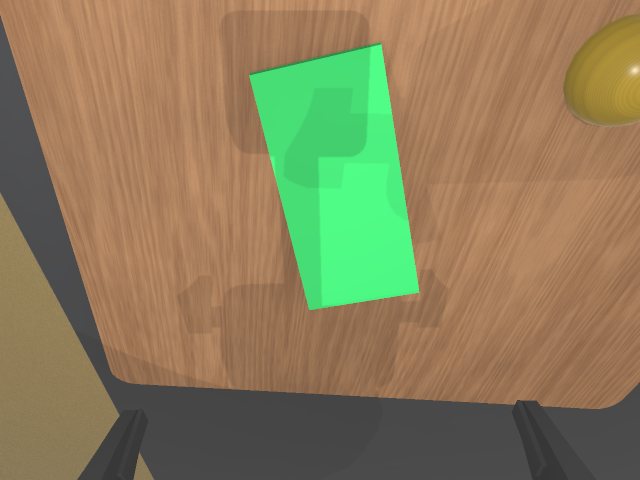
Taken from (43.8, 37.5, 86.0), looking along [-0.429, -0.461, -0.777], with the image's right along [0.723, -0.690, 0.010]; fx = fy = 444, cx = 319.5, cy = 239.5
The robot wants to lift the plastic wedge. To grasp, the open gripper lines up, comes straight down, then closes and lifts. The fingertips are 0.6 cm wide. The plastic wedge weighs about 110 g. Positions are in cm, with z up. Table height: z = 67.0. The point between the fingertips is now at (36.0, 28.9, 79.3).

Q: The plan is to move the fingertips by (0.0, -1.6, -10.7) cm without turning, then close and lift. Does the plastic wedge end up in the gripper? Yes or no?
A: Yes
